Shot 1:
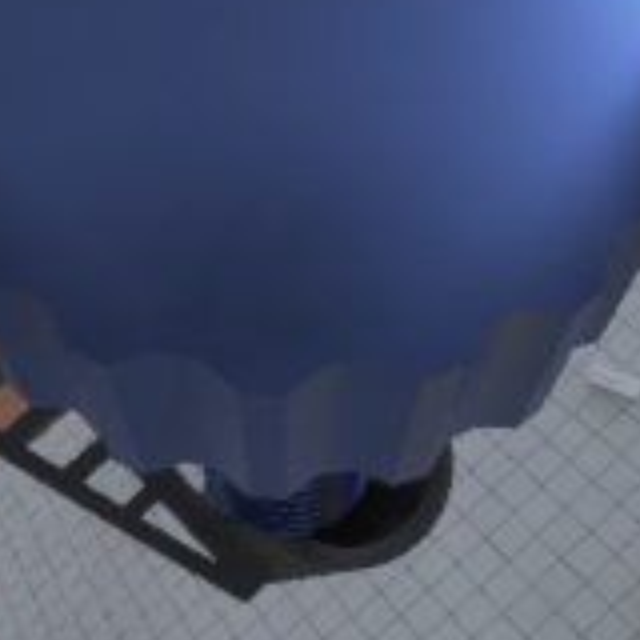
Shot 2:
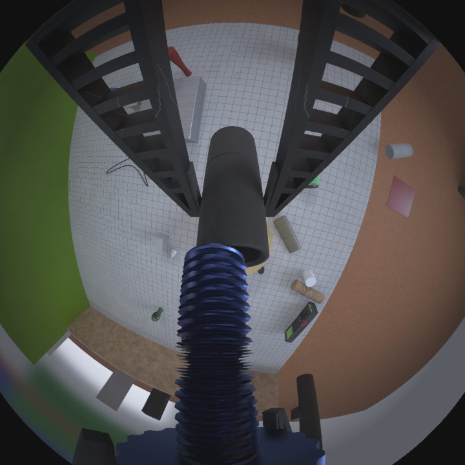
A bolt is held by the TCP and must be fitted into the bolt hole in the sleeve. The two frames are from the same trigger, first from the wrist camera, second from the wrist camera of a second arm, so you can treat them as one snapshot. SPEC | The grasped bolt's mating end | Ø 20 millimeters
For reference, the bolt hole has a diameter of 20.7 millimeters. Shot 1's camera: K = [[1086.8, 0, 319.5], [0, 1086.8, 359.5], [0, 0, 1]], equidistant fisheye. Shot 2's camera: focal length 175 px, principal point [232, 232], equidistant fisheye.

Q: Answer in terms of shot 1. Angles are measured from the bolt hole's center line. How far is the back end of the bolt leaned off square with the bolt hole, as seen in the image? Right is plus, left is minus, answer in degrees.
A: -8.5°
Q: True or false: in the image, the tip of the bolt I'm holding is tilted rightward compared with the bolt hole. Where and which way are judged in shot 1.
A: True
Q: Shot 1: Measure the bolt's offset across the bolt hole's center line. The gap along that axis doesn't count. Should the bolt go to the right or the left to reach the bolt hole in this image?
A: The right
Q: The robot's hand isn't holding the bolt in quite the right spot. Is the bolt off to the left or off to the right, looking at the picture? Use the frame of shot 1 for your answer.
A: It's off to the left.
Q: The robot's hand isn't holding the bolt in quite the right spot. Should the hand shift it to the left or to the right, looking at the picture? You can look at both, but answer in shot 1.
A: It should shift it to the right.
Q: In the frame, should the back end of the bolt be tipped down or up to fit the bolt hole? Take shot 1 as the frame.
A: down
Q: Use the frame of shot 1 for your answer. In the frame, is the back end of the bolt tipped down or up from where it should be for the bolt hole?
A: up
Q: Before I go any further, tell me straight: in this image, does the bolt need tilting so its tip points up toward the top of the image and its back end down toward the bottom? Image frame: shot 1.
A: Yes
